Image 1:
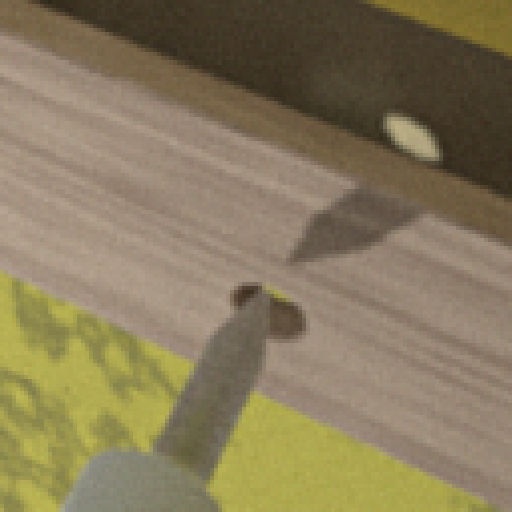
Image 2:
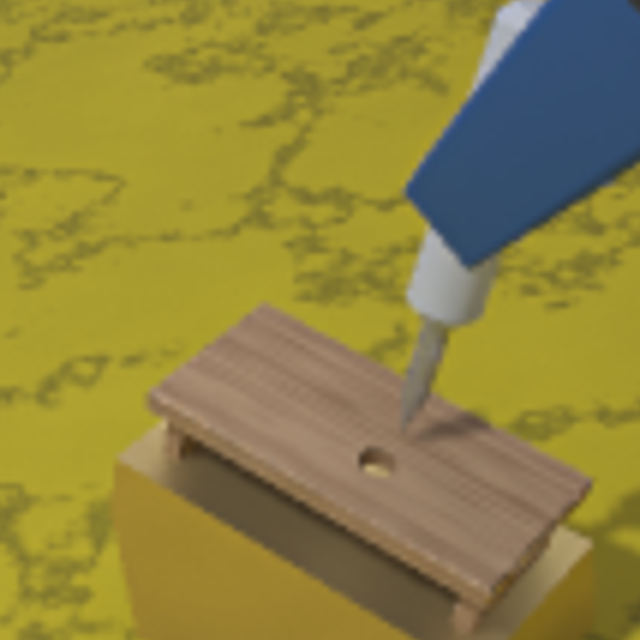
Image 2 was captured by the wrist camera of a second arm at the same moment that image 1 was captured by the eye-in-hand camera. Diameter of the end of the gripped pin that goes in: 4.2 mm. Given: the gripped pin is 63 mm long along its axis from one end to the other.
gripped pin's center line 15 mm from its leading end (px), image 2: (432, 342)
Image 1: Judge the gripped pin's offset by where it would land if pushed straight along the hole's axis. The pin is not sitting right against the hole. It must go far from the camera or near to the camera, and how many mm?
Far from the camera, by 6 mm.
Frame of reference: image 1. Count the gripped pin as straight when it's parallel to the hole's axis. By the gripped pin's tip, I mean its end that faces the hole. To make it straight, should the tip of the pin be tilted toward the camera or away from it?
The tip should be tilted 9.8° toward the camera.
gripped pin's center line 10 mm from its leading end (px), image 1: (217, 391)
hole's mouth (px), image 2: (379, 461)
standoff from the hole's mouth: 2 mm
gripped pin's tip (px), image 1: (266, 292)
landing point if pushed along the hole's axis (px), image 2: (399, 441)
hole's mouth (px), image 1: (269, 313)
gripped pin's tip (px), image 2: (402, 431)
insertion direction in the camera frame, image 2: [-0.07, 0.71, 0.70]
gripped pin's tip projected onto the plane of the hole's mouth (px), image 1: (275, 269)
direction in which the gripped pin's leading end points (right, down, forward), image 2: [-0.17, 0.80, 0.58]
